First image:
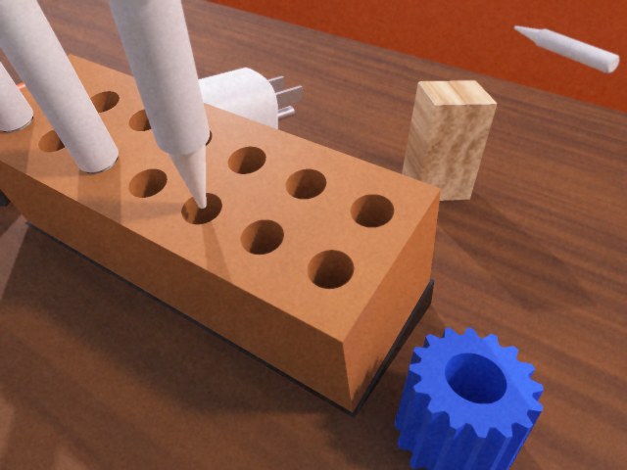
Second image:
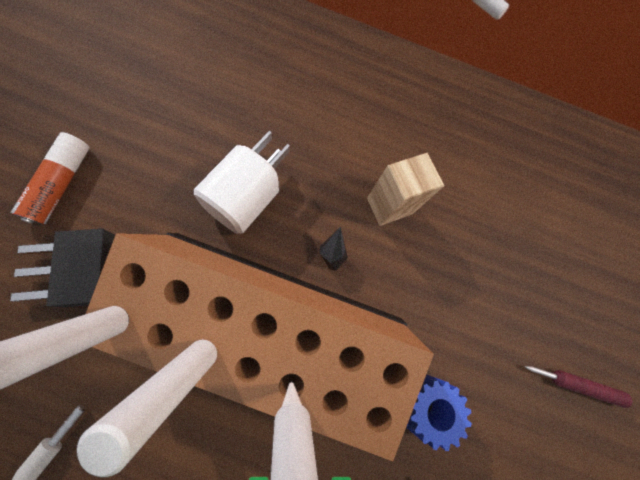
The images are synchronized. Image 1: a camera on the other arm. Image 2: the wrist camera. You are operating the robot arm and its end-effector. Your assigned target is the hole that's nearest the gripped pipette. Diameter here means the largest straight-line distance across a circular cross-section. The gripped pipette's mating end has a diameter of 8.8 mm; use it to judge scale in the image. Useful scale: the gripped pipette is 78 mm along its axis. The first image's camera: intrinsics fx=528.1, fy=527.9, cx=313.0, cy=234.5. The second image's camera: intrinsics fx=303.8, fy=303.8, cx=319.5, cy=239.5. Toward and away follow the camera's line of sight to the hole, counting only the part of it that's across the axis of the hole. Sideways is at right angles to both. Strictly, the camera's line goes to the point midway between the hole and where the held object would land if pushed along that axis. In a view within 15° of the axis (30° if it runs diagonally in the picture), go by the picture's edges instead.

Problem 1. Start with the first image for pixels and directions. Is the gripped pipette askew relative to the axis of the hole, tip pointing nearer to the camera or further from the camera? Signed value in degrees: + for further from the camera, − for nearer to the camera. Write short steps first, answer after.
If it were straight, the gripped pipette would be seen about 44° from end-on
It's seen about 40° from end-on
Its tail end leans 44 - 40 = 4° nearer to the camera, so its tip points further from the camera
Answer: +4
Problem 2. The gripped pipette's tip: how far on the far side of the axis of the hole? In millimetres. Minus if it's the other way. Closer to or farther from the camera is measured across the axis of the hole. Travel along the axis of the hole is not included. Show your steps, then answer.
The first image: tip at (202, 205), hole at (201, 208)
The second image: tip at (291, 384), hole at (291, 386)
Let g be the gap along the axis, d the offset away from the first image's camera, and s the offset to the right in the first image
s ≈ 0.4 mm
In the first image it looks 0.5 mm out along the axis: 0.69 g + 0.72 d = 0.5
In the second image it looks -0.5 mm out along the axis: 0.44 g - 0.61 d - 0.66 s = -0.5
Solving: g = 0.2 mm, d = 0.5 mm
Answer: +0.5
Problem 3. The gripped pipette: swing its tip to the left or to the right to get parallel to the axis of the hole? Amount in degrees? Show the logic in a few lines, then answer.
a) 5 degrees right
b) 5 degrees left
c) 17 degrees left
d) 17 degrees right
Tip at (202, 205)
50 mm back along its center line: (148, 14)
If it were straight, that would be at (120, 11)
The difference has a component of 24.8 px to the right
At about 6.14 px/mm, that's 24.8 / 6.14 = 4.0 mm
Its tail end leans asin(4.0 / 50) = 5° that way, so its tip points to the left
Answer: a
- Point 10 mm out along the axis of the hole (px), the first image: (189, 179)
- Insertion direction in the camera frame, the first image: [0.11, 0.60, 0.79]
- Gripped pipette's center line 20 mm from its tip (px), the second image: (292, 414)
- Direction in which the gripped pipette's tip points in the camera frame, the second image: [-0.11, -0.01, 0.99]
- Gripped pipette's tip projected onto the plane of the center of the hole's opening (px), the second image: (291, 384)
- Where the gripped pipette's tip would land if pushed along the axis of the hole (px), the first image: (202, 206)
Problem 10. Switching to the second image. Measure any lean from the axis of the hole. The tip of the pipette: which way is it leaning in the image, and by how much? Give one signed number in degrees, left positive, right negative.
6°
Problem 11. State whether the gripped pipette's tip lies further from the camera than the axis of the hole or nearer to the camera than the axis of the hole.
Nearer
